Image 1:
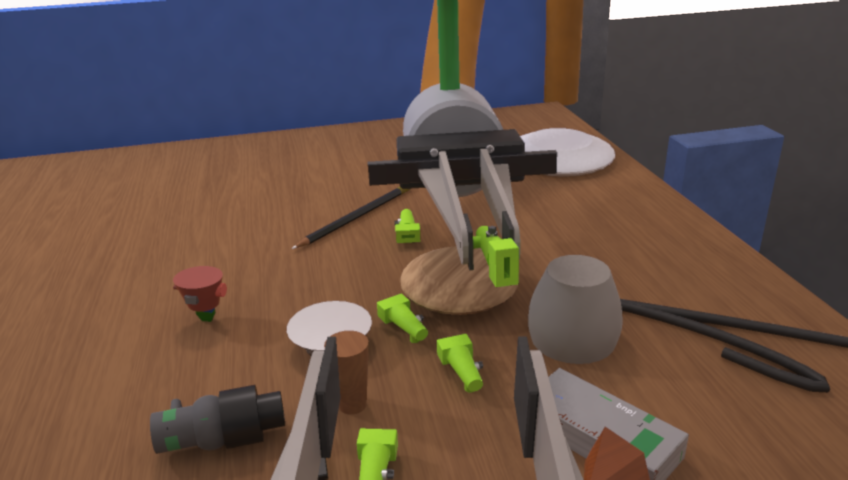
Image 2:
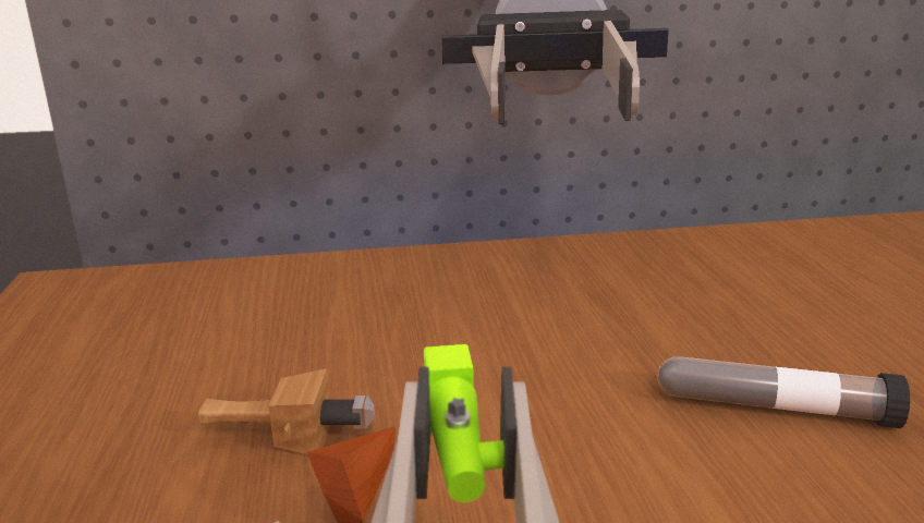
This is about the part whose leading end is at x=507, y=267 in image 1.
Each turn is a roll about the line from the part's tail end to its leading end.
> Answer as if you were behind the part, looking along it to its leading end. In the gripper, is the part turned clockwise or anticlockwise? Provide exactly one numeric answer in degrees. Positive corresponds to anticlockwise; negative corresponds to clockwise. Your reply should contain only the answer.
0
